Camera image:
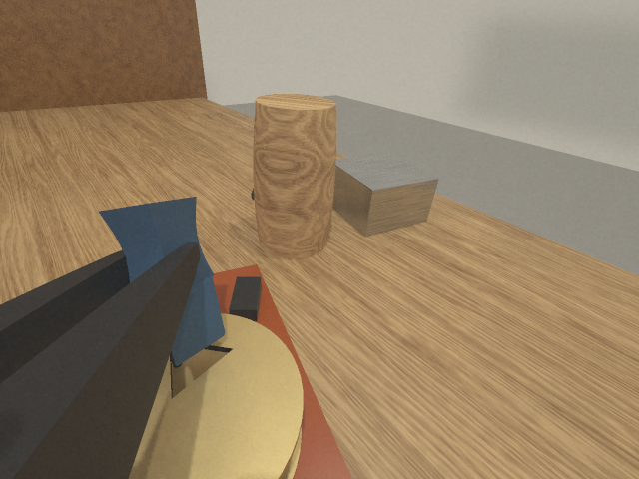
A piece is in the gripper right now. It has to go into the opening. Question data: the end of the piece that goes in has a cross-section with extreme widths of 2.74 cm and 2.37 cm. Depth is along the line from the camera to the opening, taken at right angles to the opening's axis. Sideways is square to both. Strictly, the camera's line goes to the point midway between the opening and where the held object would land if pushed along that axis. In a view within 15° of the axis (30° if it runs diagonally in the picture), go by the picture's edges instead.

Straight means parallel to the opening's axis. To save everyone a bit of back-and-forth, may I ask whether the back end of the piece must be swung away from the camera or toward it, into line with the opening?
Toward
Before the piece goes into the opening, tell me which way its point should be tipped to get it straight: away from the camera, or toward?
Away
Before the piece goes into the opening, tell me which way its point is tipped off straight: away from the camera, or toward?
Toward
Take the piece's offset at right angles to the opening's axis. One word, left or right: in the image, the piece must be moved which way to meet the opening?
left
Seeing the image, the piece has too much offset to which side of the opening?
The right
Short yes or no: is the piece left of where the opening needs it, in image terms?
No
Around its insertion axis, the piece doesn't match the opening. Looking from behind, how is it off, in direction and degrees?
Counter-clockwise by 8°
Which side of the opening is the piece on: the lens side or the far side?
the far side
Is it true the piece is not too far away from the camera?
No
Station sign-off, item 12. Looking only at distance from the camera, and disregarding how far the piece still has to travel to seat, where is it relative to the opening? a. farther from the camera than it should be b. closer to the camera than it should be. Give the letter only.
a
